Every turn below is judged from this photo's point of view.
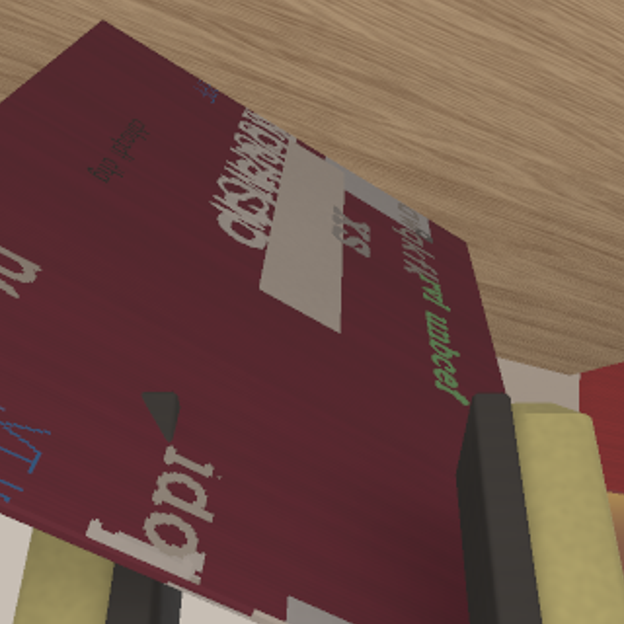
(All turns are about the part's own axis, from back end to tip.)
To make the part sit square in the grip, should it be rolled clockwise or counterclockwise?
counterclockwise
